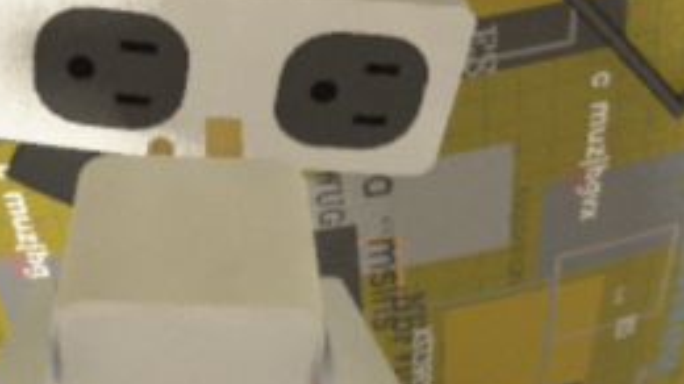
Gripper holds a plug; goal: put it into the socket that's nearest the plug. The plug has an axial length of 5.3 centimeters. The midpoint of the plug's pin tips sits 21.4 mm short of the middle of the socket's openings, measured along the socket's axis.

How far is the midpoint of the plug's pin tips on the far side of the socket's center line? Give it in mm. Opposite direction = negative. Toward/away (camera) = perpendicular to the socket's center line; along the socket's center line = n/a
1

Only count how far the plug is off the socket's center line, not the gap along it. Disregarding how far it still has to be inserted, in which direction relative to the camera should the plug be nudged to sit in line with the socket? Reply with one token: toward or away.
toward
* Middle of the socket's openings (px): (110,71)
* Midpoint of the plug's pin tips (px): (193,147)
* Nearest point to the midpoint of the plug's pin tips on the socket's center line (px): (100,134)
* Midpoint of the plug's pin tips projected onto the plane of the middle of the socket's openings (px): (193,83)
